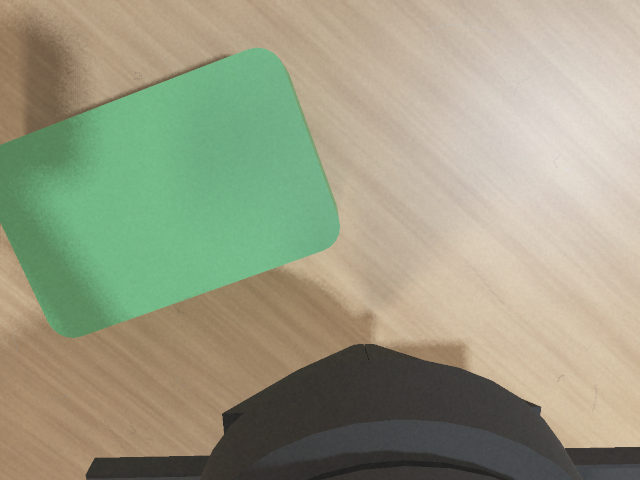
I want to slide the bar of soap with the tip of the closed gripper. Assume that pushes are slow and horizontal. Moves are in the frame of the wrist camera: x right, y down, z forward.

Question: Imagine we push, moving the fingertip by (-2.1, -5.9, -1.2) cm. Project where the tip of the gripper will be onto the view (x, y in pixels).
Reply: (289, 154)

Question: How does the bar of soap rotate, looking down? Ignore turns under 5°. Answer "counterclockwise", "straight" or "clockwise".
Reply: counterclockwise

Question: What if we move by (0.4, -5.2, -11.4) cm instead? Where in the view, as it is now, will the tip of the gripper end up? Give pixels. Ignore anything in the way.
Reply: (486, 74)

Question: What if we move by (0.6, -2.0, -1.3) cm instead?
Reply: (387, 297)
